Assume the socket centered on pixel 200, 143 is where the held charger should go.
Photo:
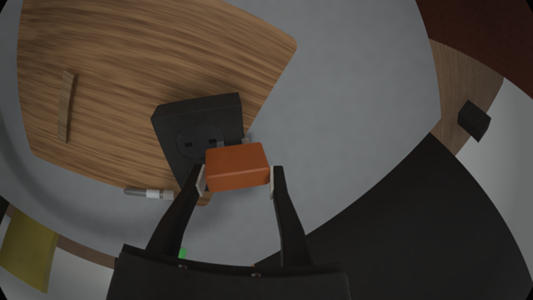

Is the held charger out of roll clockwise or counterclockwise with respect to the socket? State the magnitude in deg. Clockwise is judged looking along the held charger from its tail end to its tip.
1 deg clockwise
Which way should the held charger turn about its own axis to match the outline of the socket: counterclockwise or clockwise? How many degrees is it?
1 deg counterclockwise
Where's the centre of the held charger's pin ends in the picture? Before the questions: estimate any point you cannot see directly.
(232, 141)
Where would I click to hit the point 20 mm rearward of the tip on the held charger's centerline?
(234, 156)
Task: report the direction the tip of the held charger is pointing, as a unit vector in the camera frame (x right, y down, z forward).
[-0.23, -0.63, 0.74]
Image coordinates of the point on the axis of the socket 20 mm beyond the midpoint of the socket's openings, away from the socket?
(199, 158)
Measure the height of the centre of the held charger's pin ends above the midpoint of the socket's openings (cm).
0.02
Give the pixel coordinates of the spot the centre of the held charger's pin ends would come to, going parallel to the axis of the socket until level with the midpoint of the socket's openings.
(232, 141)
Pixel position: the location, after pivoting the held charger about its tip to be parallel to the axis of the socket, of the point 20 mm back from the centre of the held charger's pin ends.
(234, 156)
